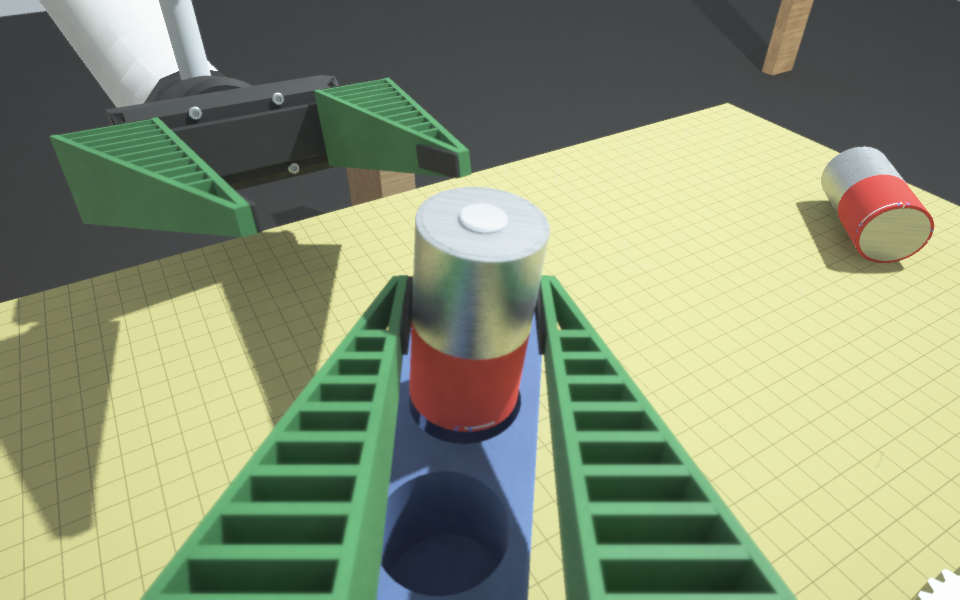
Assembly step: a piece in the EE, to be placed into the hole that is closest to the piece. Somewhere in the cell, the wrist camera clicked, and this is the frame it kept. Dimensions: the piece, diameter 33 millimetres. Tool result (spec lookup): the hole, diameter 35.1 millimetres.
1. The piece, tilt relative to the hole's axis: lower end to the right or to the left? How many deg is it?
Left, 5.4°

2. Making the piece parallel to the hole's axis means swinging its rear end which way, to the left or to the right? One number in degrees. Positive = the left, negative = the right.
+5.4

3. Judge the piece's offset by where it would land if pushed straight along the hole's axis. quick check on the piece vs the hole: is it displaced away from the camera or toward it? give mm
toward the camera, 1.3 mm

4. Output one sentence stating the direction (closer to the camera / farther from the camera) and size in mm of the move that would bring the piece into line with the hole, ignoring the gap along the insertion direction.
Move it 1.3 mm farther from the camera.

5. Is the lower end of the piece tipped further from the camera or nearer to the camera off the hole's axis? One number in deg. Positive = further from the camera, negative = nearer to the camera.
+0.8
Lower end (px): [463, 389]
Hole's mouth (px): [465, 398]
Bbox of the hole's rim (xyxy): [409, 358, 521, 443]
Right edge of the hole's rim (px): [521, 396]
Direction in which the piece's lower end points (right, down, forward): [-0.10, 0.76, 0.64]
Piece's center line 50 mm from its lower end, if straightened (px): [460, 254]
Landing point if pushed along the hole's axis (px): [463, 401]
